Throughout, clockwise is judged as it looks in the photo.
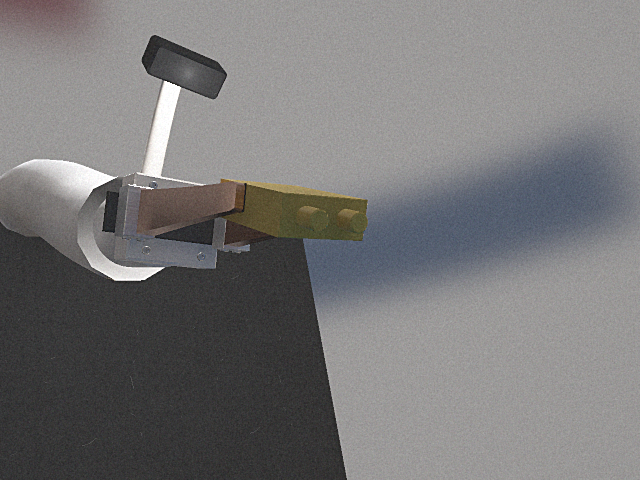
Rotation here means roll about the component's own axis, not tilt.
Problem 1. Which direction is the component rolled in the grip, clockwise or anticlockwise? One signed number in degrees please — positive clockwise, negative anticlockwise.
-5
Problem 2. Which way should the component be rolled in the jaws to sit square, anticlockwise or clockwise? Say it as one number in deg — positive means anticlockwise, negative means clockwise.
-5
